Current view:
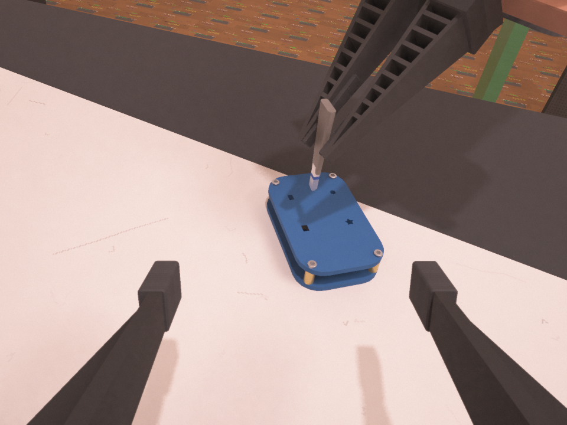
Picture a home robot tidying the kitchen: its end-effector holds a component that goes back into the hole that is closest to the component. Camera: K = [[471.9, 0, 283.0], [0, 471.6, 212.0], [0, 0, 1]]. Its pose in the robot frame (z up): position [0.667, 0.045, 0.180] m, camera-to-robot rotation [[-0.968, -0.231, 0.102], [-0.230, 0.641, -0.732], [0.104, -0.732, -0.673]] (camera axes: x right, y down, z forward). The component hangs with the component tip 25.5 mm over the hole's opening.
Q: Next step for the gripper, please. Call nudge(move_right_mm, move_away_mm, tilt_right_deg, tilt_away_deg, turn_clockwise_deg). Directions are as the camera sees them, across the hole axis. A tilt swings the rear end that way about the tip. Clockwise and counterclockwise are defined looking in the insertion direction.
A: nudge(0.0, 0.0, 0, 0, 0)

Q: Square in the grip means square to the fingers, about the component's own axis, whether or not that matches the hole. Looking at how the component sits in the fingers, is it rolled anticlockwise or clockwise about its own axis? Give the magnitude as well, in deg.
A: Can't tell exactly from this view: somewhere between 50° clockwise and 3° clockwise. I'd look again from closer, or from another side.

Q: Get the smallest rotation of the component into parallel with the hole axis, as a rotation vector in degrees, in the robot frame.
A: [0, 0, 0]

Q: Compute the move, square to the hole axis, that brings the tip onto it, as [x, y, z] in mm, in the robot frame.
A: [0.0, 0.0, 0.0]

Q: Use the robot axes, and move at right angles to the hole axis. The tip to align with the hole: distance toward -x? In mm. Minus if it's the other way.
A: 0.0

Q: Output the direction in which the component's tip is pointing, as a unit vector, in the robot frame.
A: [0.00, 0.00, -1.00]
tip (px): (312, 189)
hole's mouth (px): (305, 228)
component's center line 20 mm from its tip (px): (318, 154)
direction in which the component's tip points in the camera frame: [-0.10, 0.73, 0.67]
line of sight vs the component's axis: 51°
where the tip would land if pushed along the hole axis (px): (305, 228)
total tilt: 0°
